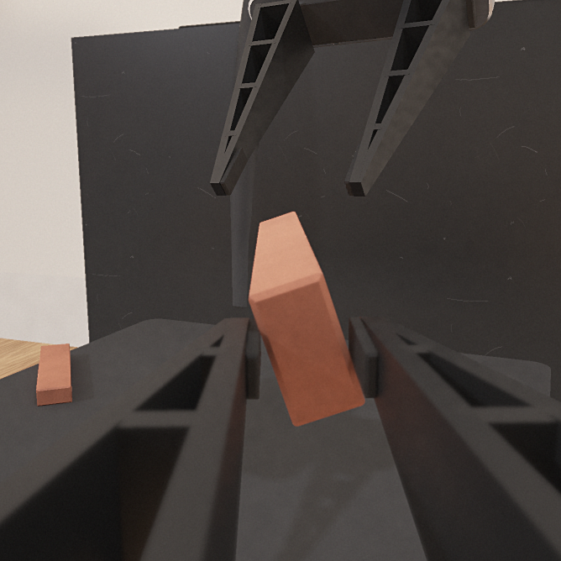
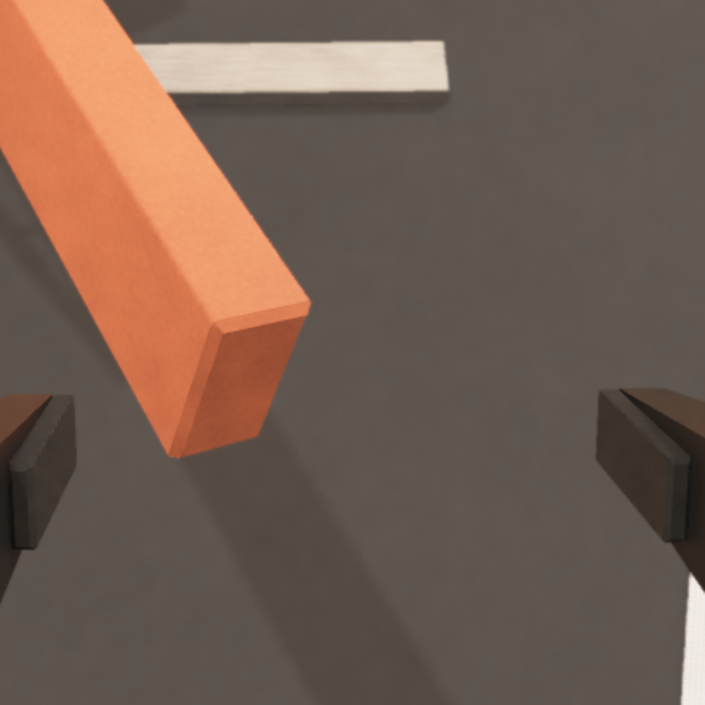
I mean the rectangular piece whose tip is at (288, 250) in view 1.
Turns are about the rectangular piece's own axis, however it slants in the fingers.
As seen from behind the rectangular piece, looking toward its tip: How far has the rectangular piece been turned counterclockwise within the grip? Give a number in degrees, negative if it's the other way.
+18
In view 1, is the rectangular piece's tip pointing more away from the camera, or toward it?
Away
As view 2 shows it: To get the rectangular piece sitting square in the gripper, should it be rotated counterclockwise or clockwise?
Counterclockwise
